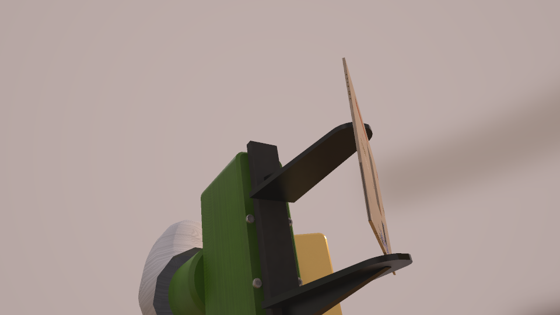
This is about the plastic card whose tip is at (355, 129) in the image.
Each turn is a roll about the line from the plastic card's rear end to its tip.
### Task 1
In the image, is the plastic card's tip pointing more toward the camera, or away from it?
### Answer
Toward

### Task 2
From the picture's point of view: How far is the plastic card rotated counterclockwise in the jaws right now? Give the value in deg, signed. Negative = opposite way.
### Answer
-6
